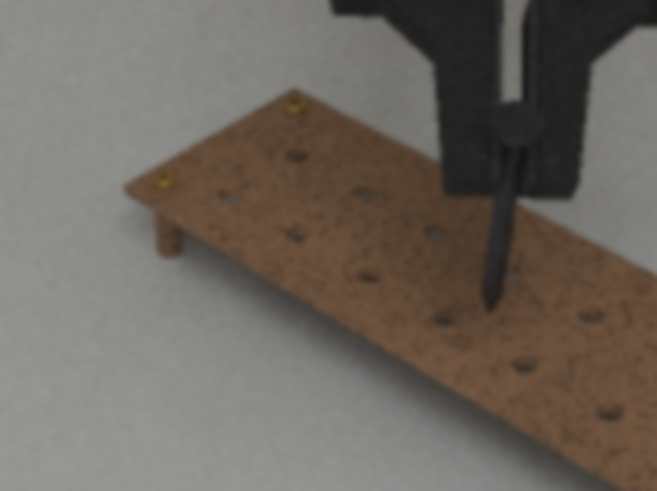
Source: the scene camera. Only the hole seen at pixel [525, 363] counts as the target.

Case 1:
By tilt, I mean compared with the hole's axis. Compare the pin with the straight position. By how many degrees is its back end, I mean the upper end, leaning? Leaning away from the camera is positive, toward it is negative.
-12°

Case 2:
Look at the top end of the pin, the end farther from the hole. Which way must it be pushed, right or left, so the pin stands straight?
Left

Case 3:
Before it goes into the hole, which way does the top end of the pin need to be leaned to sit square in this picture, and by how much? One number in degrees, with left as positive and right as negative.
4°

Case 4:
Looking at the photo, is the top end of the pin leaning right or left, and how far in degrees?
Right, 4°

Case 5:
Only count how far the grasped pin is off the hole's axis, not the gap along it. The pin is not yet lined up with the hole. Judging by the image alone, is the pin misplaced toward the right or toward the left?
Toward the left

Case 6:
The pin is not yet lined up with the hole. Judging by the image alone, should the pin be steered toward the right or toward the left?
Toward the right
